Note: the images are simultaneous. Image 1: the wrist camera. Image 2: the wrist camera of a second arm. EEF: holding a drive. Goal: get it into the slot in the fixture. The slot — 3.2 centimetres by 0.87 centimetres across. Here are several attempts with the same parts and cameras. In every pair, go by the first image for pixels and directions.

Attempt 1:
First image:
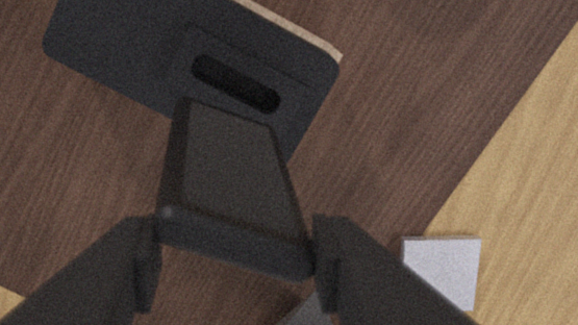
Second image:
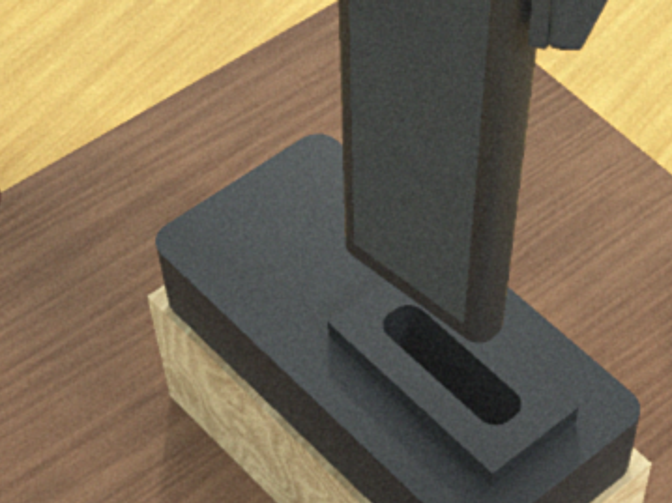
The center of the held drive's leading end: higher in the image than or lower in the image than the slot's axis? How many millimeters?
6 mm lower
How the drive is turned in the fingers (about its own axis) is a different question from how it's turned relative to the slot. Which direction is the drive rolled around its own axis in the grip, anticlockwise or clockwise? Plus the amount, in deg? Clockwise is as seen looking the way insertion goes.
20° clockwise
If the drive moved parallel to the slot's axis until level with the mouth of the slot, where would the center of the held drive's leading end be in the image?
(226, 102)
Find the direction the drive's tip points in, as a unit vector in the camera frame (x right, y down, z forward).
[-0.04, -0.38, 0.92]

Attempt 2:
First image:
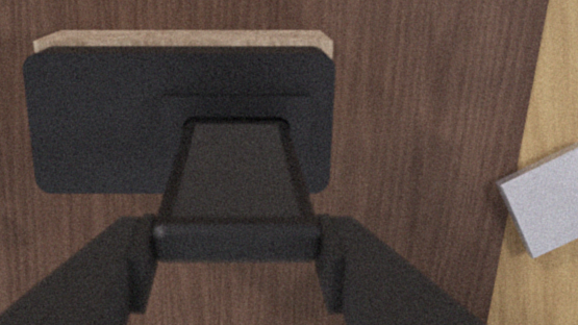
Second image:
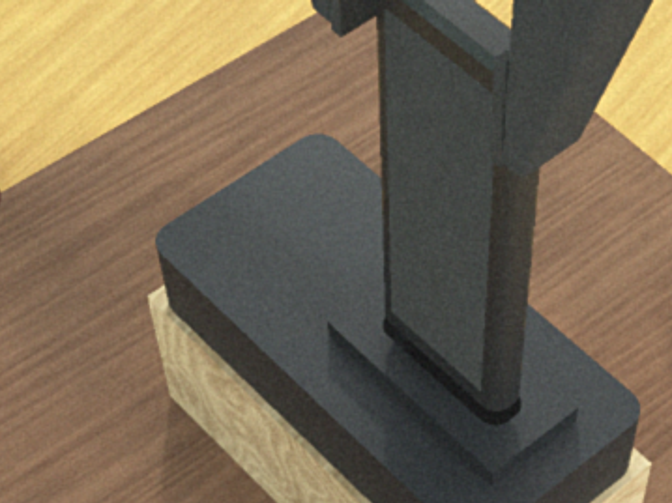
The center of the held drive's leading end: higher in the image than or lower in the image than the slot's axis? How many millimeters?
0 mm
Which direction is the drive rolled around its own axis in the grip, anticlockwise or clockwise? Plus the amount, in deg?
0°
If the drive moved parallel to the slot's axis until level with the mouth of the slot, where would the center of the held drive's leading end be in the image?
(236, 130)
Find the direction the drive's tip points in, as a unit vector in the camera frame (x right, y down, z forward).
[0.00, -0.34, 0.94]

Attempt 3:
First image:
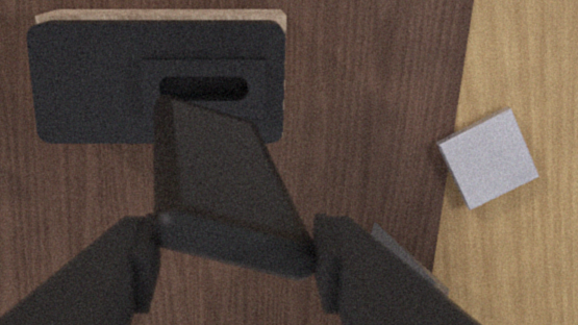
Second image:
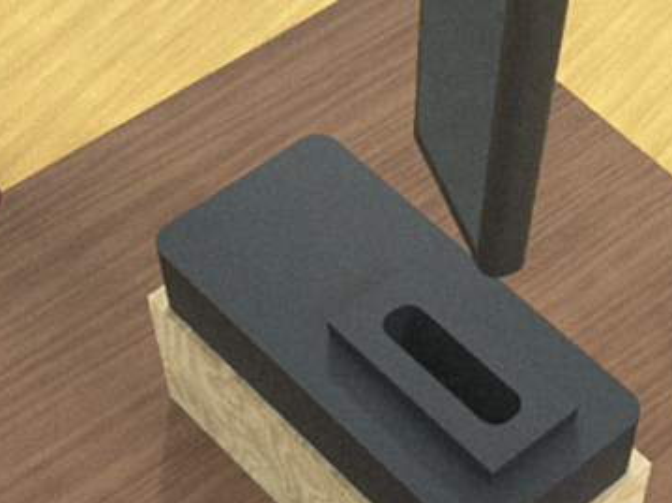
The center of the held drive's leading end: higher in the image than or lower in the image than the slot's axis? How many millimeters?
0 mm
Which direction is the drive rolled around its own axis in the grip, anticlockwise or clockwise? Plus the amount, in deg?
19° clockwise
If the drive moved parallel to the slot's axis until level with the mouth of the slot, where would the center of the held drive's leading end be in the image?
(211, 89)
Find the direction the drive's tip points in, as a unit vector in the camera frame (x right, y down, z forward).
[-0.12, -0.40, 0.91]

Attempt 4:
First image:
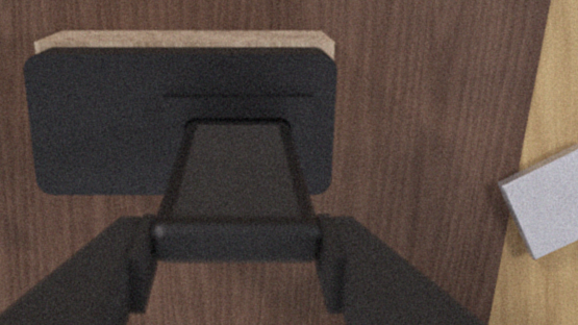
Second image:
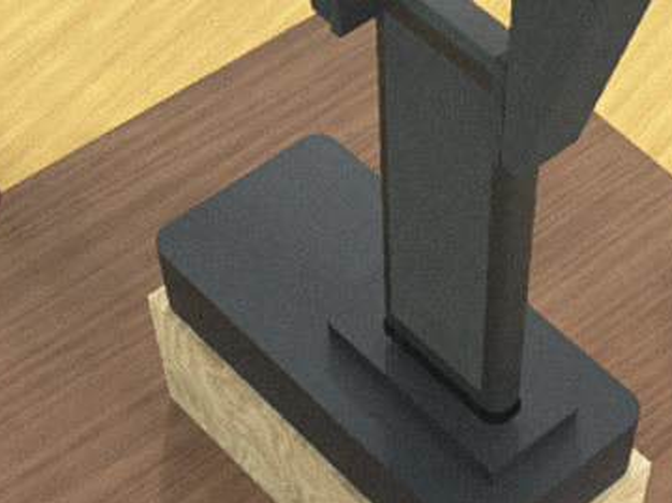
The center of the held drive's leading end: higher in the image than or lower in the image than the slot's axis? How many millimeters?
0 mm
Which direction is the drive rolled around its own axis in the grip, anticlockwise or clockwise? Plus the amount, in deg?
0°
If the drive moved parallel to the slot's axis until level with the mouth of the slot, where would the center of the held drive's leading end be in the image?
(237, 131)
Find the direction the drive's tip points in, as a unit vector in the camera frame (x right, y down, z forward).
[0.01, -0.33, 0.94]
